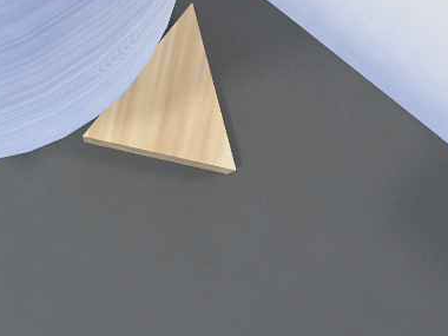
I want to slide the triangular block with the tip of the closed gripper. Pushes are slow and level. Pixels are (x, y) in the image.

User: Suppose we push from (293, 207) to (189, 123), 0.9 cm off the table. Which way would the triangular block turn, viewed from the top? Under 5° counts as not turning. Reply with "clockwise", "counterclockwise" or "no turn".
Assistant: clockwise
